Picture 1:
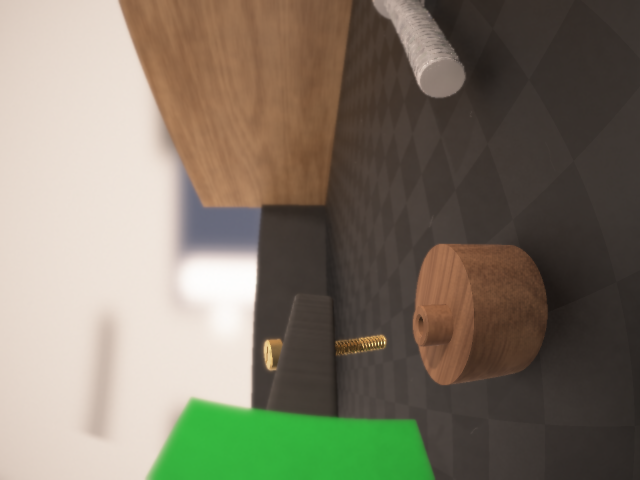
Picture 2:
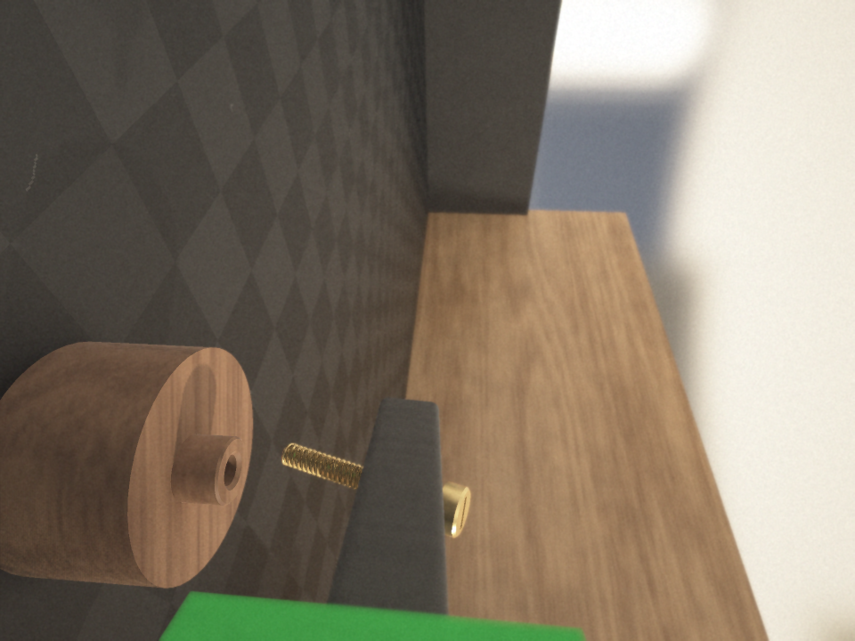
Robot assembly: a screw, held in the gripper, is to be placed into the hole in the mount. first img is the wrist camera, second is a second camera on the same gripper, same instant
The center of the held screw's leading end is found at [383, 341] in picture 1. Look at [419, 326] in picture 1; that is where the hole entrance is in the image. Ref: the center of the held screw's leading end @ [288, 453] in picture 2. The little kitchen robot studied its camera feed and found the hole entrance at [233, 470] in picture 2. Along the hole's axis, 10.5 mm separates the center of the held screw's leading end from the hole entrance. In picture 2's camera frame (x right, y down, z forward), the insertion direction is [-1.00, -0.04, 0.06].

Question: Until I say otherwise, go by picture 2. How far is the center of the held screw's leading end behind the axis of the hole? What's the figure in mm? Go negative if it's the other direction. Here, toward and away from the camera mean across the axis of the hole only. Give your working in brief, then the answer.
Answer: Picture 2: tip at [288, 453], hole at [233, 470]
Picture 1: tip at [383, 341], hole at [419, 326]
Let g be the gap along the axis, d the offset away from picture 2's camera, and s the offset downward in picture 2
s ≈ -3.5 mm
In picture 2 it looks 8.5 mm out along the axis: 0.92 g + 0.4 d + 0.01 s = 8.5
In picture 1 it looks 4.0 mm across the axis (down is positive): -0.84 d - 0.54 s = 4.0
Solving: g = 10.4 mm, d = -2.5 mm
Final answer: -2.5
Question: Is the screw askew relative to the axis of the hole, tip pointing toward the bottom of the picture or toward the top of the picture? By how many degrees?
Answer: 13 deg up
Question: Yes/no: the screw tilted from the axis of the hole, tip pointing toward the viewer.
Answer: No
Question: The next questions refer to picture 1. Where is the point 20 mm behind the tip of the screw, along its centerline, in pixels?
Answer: [316, 350]
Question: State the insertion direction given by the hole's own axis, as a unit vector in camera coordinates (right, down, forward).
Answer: [1.00, 0.02, 0.07]
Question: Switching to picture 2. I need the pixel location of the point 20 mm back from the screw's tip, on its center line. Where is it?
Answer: [388, 487]
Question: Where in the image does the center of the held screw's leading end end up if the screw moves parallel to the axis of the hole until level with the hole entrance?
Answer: [230, 450]
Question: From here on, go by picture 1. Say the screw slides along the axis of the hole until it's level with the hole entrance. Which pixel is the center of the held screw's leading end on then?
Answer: [417, 339]
